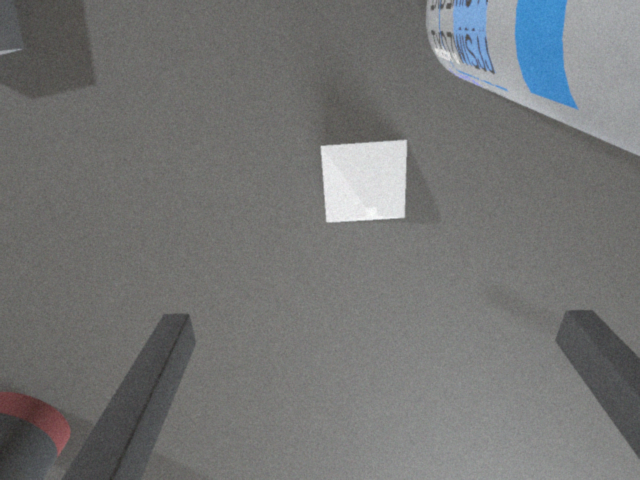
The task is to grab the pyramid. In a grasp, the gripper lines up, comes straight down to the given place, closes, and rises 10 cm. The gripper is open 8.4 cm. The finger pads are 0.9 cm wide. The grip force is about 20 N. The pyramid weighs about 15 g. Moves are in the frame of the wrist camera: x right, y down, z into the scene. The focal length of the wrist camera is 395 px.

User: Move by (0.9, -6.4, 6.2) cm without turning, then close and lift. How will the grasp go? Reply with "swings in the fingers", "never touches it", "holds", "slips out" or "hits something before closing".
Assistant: never touches it

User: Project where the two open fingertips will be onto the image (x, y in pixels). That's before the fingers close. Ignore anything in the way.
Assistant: (267, 129) and (485, 125)

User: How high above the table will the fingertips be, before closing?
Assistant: 1.8 cm
